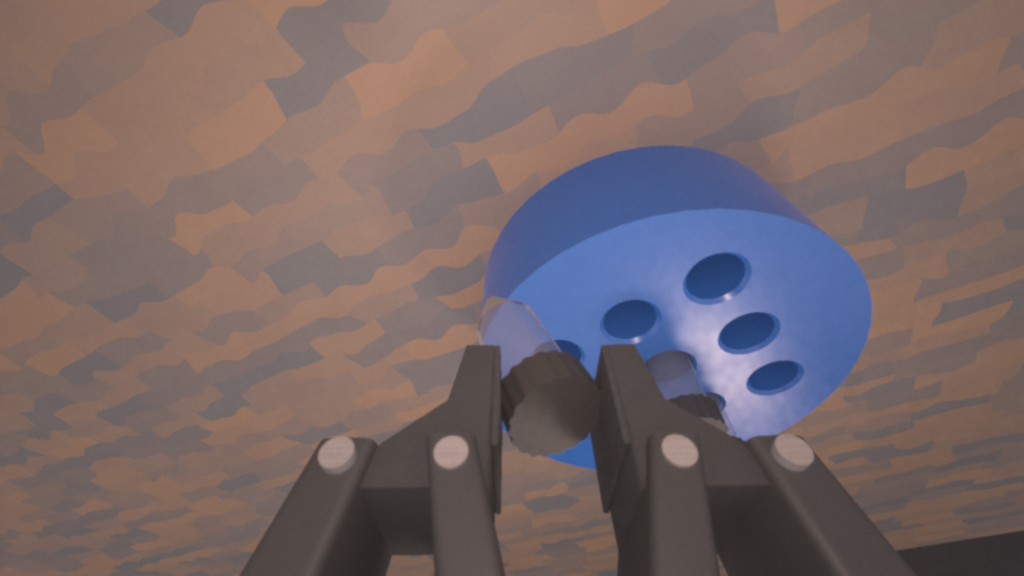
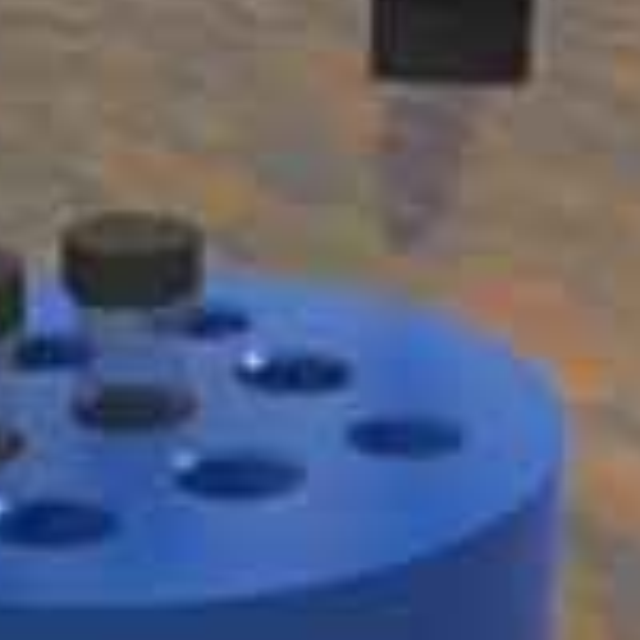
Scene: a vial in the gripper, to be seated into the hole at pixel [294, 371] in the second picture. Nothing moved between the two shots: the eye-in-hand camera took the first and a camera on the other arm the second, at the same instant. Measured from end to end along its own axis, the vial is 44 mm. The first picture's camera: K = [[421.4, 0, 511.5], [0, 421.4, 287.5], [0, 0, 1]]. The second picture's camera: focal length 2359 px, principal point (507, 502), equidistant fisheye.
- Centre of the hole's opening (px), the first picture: (630, 322)
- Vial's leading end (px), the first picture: (492, 302)
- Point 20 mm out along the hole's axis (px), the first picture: (648, 375)
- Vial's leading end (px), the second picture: (399, 246)
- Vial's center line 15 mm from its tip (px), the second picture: (419, 167)
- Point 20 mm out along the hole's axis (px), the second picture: (296, 235)
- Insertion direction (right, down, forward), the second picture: [-0.05, 0.92, 0.40]
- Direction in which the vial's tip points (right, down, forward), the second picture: [-0.23, 0.73, 0.64]
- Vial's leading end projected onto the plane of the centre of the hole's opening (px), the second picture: (398, 284)
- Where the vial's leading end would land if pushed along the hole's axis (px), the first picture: (493, 287)
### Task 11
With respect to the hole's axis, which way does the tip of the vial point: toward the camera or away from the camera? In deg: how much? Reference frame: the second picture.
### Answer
18 deg away
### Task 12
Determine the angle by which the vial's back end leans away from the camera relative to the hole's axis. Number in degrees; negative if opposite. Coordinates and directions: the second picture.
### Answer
-18
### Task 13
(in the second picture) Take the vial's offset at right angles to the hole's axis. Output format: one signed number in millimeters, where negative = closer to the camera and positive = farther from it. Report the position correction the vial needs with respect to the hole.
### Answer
-39.9
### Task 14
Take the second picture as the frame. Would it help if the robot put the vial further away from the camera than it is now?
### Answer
No
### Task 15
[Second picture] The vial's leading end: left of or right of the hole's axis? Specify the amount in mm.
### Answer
15.0 mm right
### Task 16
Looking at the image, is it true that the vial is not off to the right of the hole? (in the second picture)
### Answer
No
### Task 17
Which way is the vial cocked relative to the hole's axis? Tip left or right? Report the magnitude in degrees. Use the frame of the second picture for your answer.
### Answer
10 deg left
